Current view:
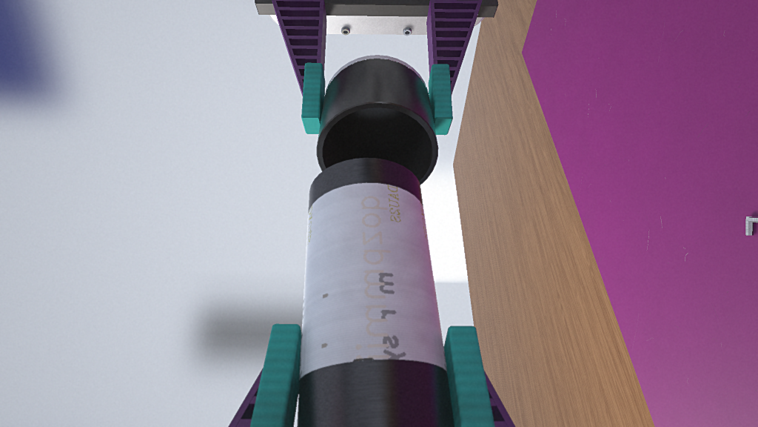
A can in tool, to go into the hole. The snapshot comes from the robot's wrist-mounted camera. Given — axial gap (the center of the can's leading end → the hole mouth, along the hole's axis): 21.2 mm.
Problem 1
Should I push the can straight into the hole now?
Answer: No. Swing the can's back end 2.7 deg to the left and 9.8 deg nearer to the camera, pivoting on its leading end. Shift the can 4.7 mm to the right. Then guide it straight in.

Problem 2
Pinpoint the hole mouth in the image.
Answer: (377, 156)

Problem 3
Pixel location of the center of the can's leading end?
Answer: (365, 191)

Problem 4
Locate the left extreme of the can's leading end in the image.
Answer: (315, 193)

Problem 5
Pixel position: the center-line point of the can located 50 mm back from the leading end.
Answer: (371, 320)

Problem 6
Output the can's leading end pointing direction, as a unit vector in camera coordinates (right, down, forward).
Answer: [-0.05, -0.82, 0.57]

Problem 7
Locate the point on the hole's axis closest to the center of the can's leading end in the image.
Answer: (377, 191)

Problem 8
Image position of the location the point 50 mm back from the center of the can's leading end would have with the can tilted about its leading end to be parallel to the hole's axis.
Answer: (363, 307)

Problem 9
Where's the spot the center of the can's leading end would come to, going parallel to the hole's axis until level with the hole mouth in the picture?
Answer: (366, 156)
